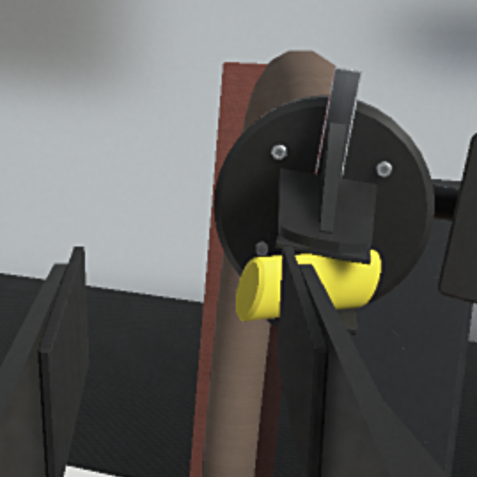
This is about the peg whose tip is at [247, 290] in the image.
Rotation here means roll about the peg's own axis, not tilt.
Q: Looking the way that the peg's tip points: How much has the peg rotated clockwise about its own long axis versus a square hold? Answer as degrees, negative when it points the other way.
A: -10
